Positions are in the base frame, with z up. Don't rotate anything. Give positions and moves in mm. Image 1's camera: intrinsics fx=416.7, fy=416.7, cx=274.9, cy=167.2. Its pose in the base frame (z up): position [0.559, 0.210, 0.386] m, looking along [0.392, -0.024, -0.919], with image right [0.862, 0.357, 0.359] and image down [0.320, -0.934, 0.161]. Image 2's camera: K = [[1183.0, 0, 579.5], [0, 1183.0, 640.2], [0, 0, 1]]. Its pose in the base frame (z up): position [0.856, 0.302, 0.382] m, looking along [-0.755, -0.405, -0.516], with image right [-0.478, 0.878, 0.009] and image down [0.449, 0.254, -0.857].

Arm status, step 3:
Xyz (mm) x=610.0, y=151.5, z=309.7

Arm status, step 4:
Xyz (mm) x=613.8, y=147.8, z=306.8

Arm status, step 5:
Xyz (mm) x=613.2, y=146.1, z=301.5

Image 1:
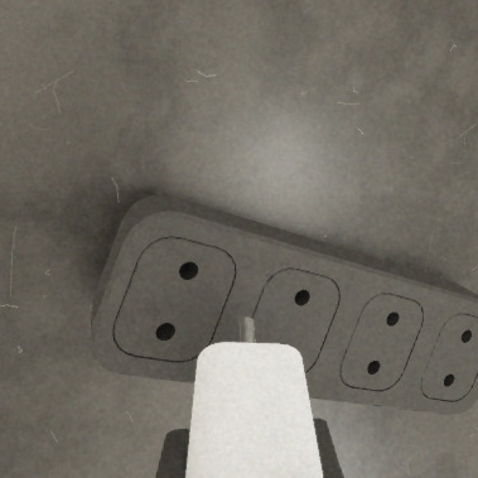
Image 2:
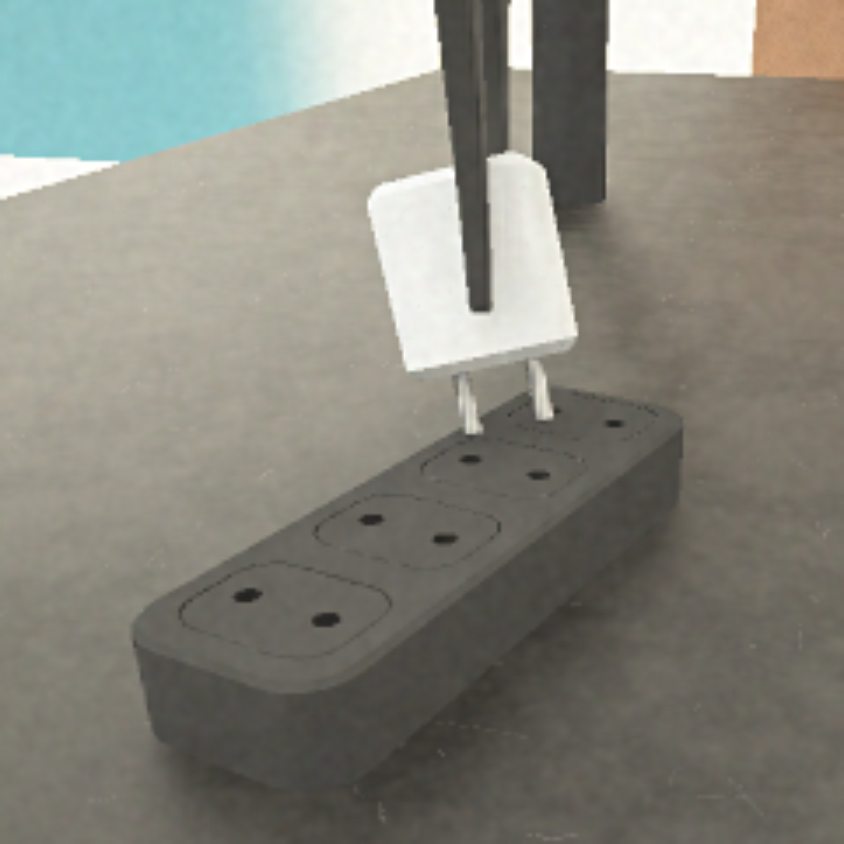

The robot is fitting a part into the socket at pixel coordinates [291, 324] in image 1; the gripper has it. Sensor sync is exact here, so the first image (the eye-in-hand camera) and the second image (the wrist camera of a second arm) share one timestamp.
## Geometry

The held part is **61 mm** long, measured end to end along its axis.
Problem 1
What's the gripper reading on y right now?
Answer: 146.1
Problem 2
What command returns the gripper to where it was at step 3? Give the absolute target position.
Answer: x=610.0, y=151.5, z=309.7
